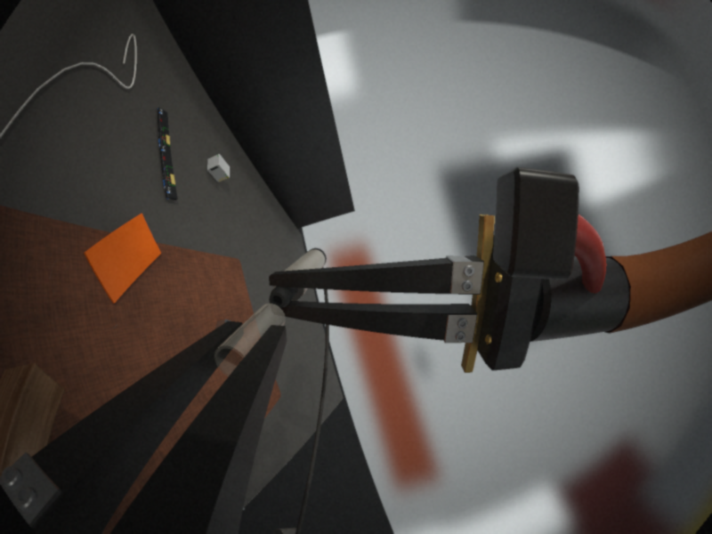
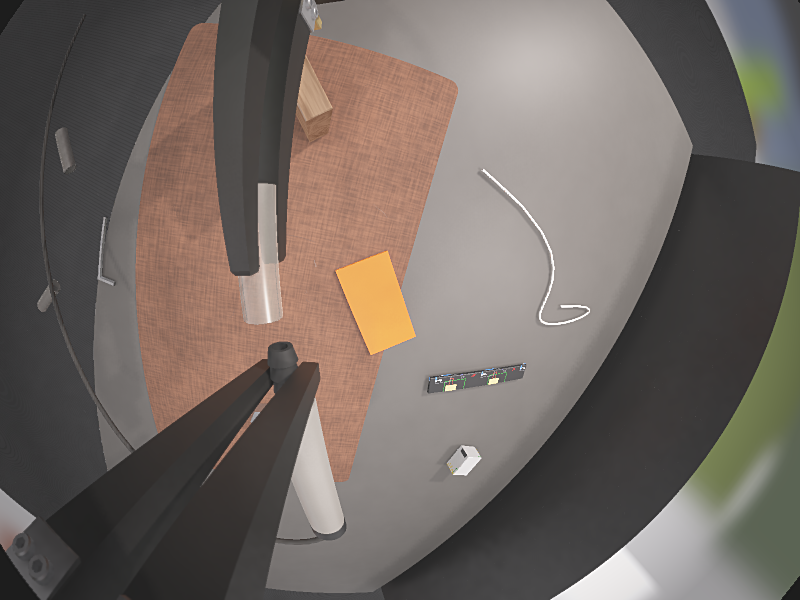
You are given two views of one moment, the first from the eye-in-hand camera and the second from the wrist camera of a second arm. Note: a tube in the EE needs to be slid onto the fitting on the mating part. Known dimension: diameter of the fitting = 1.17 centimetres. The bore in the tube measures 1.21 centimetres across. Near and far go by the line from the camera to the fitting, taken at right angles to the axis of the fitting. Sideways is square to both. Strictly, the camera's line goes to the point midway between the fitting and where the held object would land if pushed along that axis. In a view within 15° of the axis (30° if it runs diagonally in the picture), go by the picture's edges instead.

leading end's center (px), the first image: [272, 316]
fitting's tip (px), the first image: [276, 300]
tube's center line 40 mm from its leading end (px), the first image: [236, 357]
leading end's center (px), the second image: [263, 318]
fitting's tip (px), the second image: [280, 346]
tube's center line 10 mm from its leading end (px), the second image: [260, 289]
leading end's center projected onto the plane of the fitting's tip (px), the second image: [268, 346]
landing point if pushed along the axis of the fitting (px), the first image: [278, 308]
